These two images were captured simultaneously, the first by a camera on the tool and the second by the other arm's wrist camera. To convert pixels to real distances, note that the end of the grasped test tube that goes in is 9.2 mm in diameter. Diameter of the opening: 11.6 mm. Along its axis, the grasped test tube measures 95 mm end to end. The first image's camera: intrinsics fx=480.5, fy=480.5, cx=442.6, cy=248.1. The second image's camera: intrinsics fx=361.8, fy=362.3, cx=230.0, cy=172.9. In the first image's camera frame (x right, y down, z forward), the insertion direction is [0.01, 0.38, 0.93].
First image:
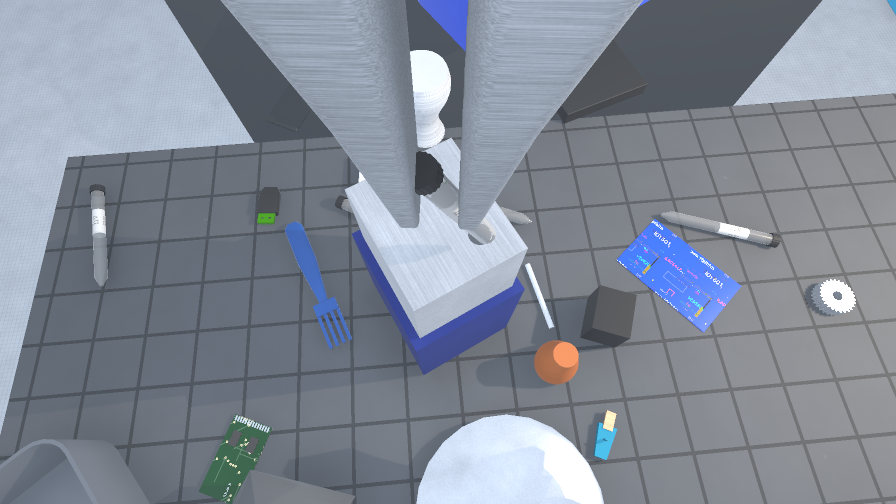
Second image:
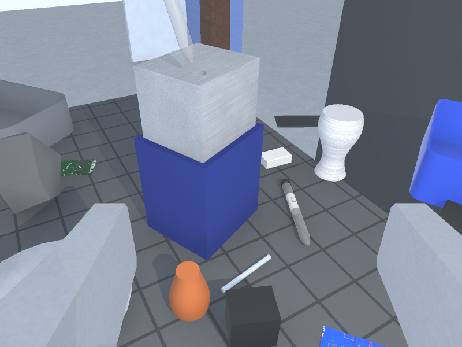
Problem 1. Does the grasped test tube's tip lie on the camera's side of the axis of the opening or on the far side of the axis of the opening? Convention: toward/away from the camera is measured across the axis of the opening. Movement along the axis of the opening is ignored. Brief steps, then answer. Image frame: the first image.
The first image: tip at (489, 237), opening at (479, 234)
The second image: tip at (191, 63), opening at (198, 73)
Let g be the gap along the axis, d the offset away from the first image's camera, and s the offset to the right in the first image
s ≈ 5.1 mm
In the first image it looks -0.9 mm out along the axis: 0.41 g + 0.91 d - 0.02 s = -0.9
In the second image it looks 6.4 mm out along the axis: 0.94 g + 0.05 d - 0.35 s = 6.4
Solving: g = 9.0 mm, d = -4.9 mm
Answer: Camera's side

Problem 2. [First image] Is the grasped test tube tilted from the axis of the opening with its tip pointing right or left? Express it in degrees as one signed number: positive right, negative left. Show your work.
Tip at (489, 237)
50 mm back along its center line: (461, 210)
If it were straight, that would be at (501, 184)
The difference has a component of 34.2 px left
At about 2.68 px/mm, that's 34.2 / 2.68 = 12.8 mm
Its tail end leans asin(12.8 / 50) = 15° that way, so its tip points right
Answer: 15

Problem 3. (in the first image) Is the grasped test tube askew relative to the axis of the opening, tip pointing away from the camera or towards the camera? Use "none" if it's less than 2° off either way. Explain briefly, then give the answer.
Tip at (489, 237)
50 mm back along its center line: (461, 210)
If it were straight, that would be at (501, 184)
The difference has a component of 28.9 px towards the camera
At about 2.37 px/mm, that's 28.9 / 2.37 = 12.2 mm
Its tail end leans asin(12.2 / 50) = 14° that way, so its tip points away from the camera
Answer: Away
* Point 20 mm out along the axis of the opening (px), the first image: (482, 216)
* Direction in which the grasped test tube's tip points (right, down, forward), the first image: [0.30, 0.18, 0.94]
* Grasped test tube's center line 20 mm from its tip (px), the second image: (182, 33)
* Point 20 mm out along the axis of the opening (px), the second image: (197, 44)
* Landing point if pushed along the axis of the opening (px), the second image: (192, 76)
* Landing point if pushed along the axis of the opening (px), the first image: (488, 245)
